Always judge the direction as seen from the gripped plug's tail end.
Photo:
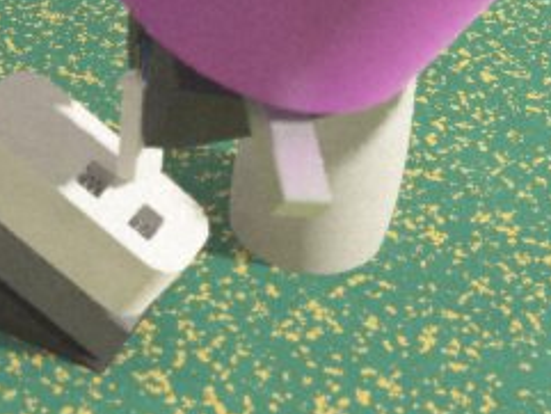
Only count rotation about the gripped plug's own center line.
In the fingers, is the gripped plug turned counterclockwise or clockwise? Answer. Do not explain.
Counterclockwise
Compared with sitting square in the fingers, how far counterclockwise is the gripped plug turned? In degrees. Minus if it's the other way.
+33
